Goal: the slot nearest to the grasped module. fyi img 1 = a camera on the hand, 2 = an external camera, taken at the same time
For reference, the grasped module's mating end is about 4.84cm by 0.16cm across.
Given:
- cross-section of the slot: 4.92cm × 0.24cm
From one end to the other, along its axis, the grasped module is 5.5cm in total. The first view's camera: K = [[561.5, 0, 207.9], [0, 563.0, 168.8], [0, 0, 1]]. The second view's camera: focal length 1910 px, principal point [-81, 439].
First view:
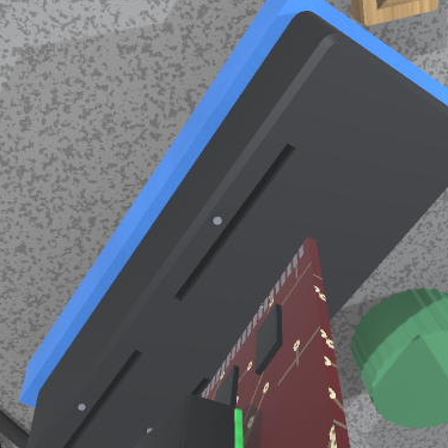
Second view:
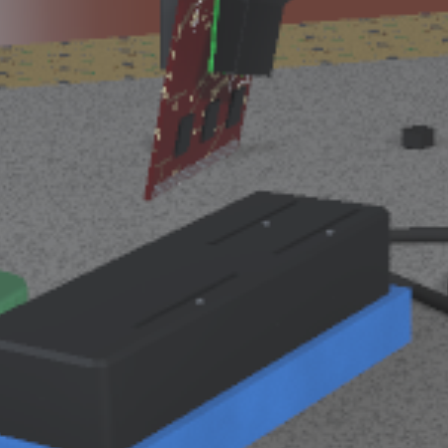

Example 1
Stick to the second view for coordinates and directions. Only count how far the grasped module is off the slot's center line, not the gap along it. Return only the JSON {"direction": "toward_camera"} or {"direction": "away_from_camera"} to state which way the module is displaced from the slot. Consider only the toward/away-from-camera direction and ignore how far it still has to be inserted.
{"direction": "away_from_camera"}
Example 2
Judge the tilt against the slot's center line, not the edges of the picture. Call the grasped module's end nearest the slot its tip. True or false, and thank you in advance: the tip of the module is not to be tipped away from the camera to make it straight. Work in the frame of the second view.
True
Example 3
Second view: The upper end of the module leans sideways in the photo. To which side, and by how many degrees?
Right, 11.8°
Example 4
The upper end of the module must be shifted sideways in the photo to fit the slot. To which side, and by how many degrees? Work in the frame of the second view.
Left, 11.8°
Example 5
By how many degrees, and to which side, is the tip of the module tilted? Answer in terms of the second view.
11.8° to the left
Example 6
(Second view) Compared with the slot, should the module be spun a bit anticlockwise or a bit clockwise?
clockwise
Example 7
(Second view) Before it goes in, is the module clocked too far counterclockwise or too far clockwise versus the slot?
counterclockwise
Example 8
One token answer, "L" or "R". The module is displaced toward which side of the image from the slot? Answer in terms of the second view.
R
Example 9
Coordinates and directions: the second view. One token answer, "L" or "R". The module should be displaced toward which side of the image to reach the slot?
L
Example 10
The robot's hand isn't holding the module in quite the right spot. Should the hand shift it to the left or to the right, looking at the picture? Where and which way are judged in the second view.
It should shift it to the left.
